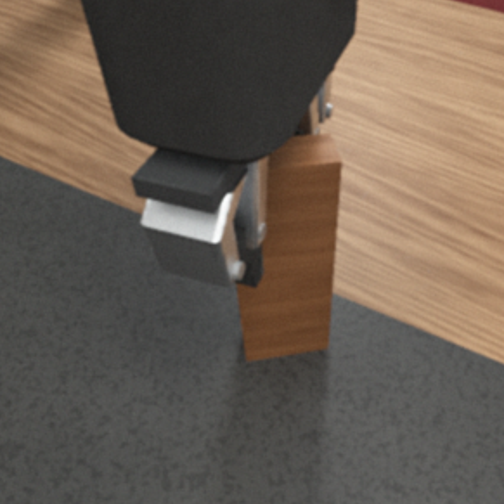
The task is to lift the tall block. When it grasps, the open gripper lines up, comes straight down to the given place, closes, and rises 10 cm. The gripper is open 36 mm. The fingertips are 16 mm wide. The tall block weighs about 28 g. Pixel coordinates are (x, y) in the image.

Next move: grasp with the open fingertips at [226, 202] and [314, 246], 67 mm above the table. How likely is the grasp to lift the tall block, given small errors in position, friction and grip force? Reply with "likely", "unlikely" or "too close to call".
too close to call
